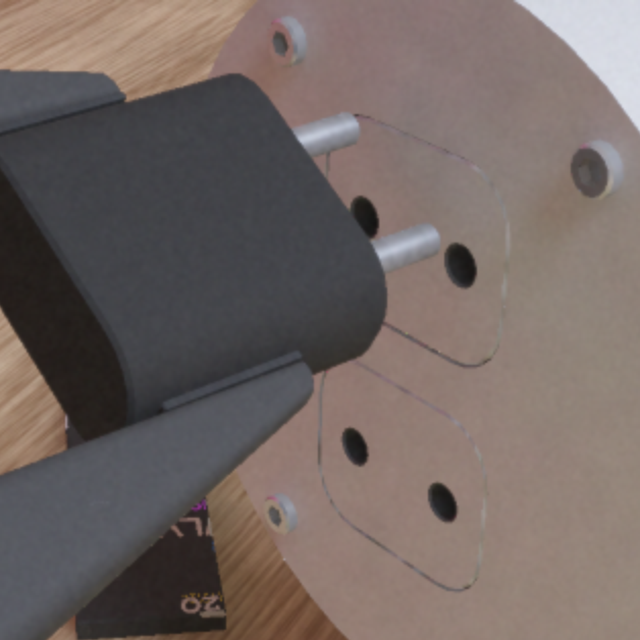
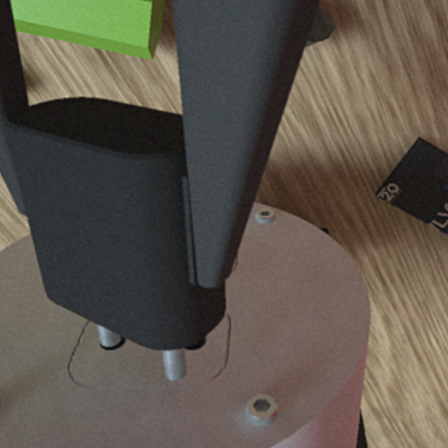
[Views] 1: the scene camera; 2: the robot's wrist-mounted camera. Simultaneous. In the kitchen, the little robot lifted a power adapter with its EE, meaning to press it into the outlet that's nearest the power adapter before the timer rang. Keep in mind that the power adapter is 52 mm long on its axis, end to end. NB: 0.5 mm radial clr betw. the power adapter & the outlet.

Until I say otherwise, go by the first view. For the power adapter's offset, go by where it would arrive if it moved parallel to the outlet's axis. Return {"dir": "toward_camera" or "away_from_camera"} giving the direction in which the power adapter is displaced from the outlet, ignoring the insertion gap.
{"dir": "toward_camera"}
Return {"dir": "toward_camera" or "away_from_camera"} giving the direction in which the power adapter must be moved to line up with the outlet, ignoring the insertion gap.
{"dir": "away_from_camera"}
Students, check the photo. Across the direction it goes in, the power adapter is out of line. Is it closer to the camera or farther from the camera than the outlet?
Closer
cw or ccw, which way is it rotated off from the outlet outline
cw
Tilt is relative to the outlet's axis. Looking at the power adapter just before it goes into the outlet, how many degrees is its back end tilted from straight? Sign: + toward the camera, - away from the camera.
-2°
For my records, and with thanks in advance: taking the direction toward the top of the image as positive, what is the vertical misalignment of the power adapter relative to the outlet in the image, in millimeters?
+8.0 mm
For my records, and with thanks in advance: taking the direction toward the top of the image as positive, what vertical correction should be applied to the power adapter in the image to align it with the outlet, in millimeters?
-8.0 mm
